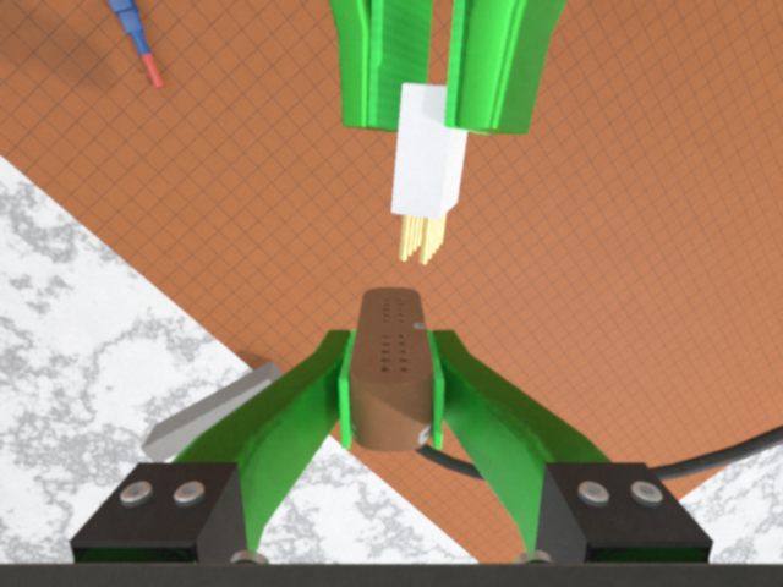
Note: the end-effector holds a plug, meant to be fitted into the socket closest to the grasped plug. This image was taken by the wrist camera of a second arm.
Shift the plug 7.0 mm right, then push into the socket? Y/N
No. That move goes the wrong way. Swing the plug's back end 5° left and 2° farther from the camera, pivoting on its tip. Turn it 16° counterclockwise, as seen from its back end. Move the plug 7.0 mm left. Then push it straight in.
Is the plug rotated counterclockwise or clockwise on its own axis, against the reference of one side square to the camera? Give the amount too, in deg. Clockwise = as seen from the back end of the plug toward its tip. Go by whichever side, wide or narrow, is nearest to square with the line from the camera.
Clockwise, 11°
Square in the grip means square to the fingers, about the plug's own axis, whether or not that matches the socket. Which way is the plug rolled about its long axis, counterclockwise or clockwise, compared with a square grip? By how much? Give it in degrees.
Counterclockwise, 19°
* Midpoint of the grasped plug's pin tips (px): (422, 250)
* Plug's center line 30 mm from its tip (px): (436, 128)
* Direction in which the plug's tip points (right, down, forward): [-0.09, 0.92, 0.37]
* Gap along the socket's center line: 29.4 mm
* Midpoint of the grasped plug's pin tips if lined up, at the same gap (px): (395, 250)
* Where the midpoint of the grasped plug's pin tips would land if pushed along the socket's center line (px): (419, 350)
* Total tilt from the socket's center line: 6°
